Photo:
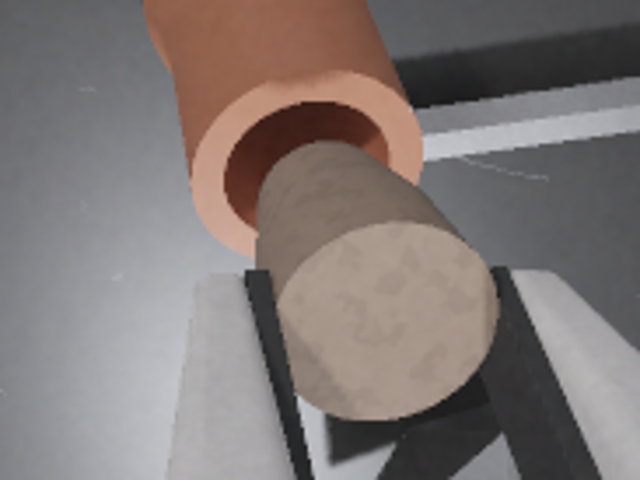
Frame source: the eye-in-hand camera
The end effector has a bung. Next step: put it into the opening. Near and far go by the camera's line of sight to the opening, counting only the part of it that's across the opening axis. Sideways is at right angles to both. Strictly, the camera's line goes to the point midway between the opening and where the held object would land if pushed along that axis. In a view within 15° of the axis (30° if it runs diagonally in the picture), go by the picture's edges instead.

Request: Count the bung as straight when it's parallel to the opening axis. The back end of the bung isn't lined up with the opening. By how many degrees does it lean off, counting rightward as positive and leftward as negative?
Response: +4°

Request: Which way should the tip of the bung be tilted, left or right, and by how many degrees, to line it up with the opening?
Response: Right, 4 degrees

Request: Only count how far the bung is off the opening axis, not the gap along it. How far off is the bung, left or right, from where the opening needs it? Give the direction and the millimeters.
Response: 1 mm right

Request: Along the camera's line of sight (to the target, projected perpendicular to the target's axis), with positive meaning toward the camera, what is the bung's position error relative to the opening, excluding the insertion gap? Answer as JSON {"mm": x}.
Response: {"mm": 2}

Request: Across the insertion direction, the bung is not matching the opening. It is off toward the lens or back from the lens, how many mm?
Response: Toward the lens, 2 mm.

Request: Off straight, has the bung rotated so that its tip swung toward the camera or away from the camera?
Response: Away from the camera

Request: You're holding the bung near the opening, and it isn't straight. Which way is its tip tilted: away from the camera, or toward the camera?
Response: away

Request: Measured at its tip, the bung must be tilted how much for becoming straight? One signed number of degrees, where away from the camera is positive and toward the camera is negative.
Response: -14°
